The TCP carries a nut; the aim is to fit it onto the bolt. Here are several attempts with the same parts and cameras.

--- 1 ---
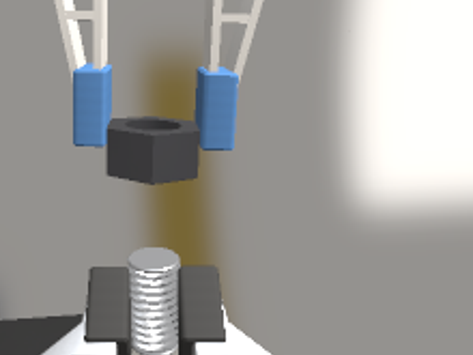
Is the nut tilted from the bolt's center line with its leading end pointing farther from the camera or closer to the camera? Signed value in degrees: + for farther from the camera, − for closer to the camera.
-1
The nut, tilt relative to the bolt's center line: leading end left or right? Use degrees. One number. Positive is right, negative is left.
-3
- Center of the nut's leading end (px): (151, 170)
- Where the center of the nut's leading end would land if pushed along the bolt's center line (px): (153, 250)

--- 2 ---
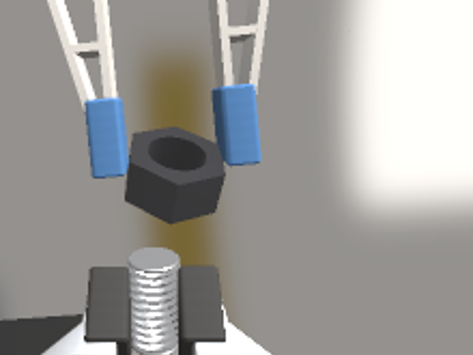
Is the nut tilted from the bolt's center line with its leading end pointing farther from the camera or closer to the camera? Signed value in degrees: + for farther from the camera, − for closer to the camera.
19
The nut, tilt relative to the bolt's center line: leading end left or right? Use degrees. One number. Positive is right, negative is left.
-10
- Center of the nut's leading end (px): (169, 191)
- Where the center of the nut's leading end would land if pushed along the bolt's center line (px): (169, 254)
